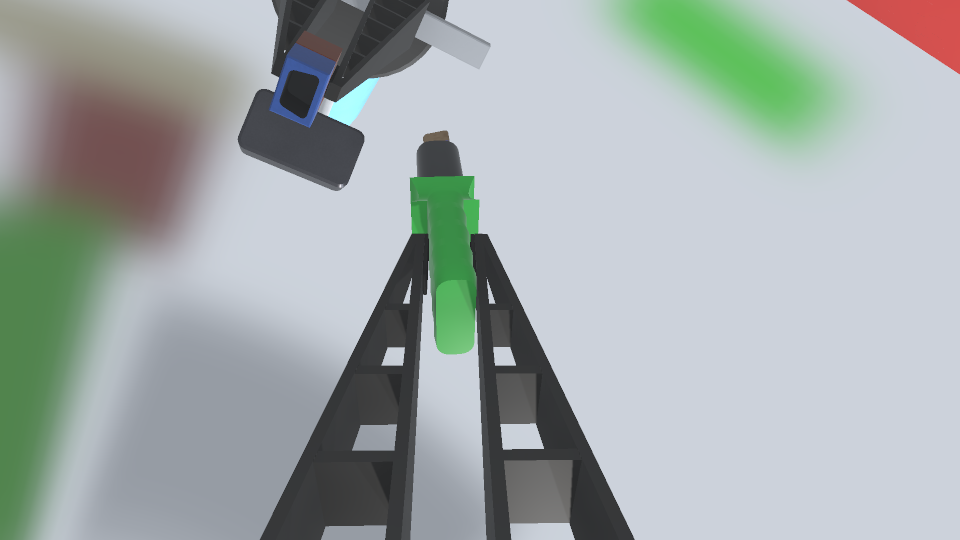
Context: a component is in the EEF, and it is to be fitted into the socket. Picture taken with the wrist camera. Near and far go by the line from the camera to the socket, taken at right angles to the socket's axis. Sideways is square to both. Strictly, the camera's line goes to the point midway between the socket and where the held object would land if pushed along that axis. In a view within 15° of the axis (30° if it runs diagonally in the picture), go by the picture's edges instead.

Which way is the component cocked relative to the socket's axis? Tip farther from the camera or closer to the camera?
closer

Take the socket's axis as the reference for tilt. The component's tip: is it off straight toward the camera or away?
Toward, by 1.5°.

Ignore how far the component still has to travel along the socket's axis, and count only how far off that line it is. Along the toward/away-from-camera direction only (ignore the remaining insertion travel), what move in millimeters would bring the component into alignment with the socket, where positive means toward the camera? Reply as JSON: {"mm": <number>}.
{"mm": 2.5}

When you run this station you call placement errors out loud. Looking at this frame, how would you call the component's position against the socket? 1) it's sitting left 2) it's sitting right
2

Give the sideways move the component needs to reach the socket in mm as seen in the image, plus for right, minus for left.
-38.0 mm

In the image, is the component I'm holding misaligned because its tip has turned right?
No

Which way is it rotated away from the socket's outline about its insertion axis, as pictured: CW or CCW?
CCW
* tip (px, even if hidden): (435, 149)
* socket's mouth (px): (298, 93)
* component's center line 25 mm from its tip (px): (441, 197)
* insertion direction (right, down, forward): [-0.03, -0.58, 0.82]
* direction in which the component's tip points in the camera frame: [-0.11, -0.62, 0.78]
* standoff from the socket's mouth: 1.3 mm
